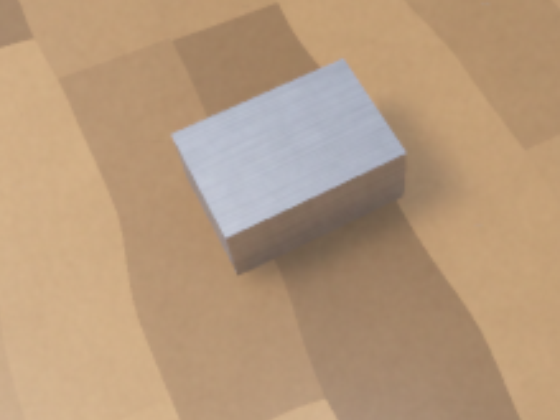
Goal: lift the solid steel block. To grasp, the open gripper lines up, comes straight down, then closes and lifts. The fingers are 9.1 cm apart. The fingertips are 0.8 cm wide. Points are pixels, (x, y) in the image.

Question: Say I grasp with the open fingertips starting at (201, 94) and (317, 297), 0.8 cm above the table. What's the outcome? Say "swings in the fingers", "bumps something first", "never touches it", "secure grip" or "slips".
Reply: secure grip
